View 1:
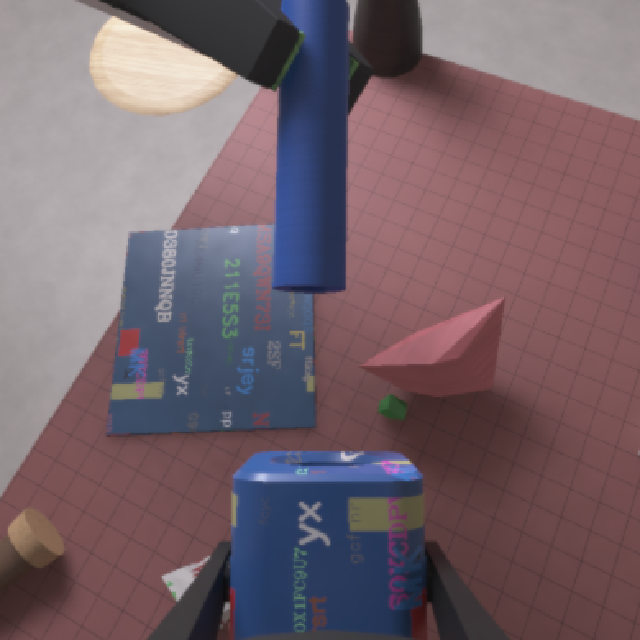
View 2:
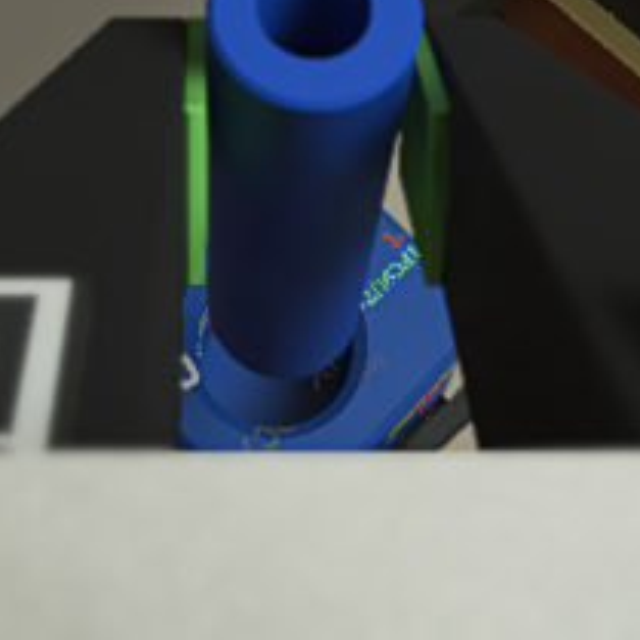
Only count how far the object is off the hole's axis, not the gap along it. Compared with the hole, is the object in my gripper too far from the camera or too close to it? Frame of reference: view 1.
It's too far from the camera.

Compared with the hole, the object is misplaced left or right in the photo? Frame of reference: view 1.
Left

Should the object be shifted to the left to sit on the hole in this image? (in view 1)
No

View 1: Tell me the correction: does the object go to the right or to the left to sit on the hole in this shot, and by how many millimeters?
To the right, 4.3 millimeters
